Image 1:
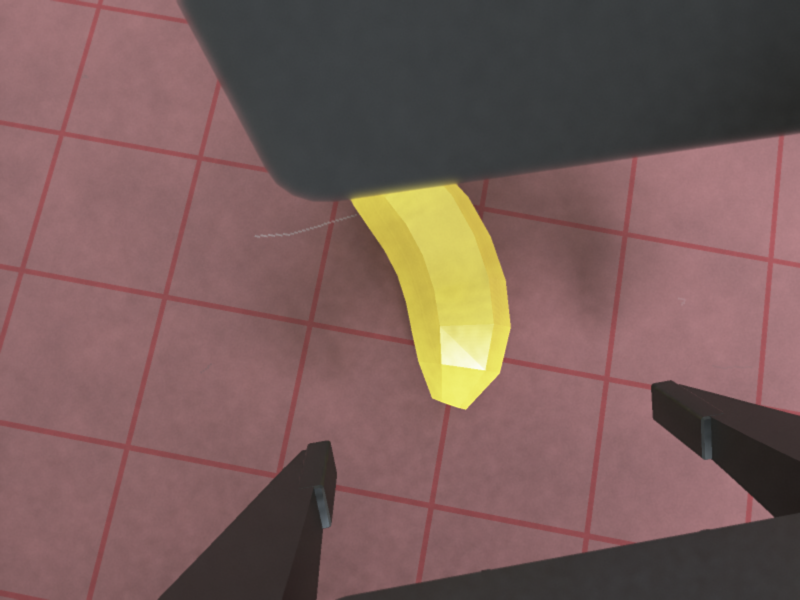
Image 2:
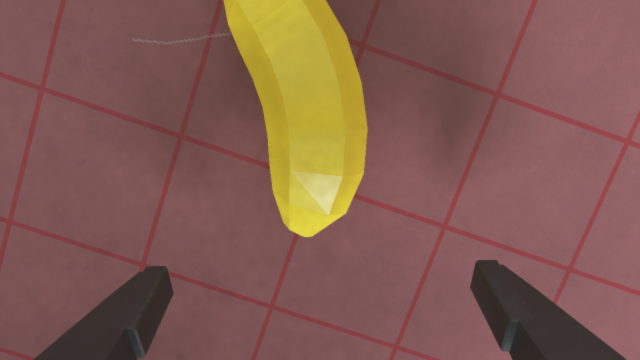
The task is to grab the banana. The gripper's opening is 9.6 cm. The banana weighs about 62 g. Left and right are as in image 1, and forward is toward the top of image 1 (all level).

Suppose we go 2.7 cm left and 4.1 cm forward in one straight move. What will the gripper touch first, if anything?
Nothing
